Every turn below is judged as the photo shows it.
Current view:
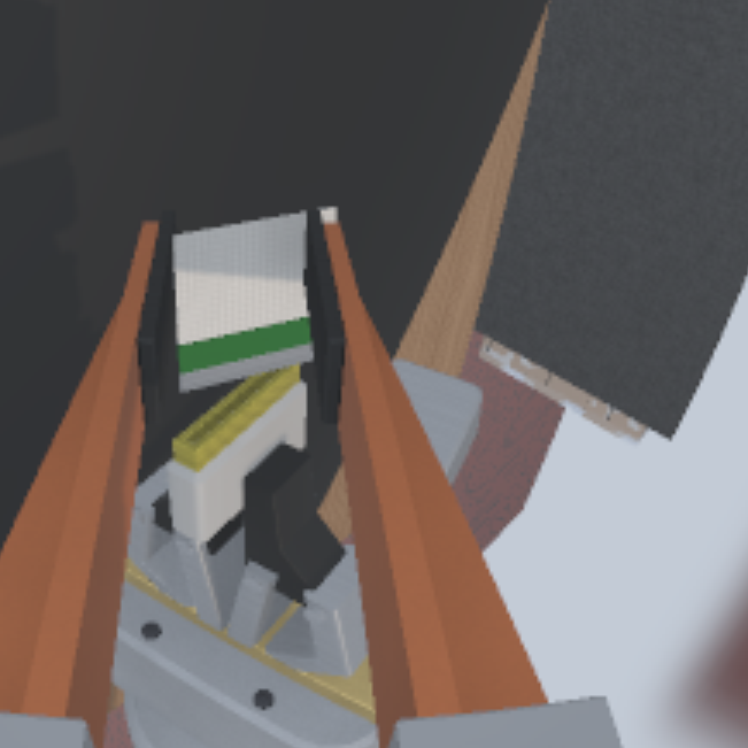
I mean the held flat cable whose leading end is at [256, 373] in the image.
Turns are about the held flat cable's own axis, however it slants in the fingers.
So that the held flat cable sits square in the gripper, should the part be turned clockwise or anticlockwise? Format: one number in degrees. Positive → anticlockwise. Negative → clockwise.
-22.2
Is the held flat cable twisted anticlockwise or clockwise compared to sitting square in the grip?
anticlockwise
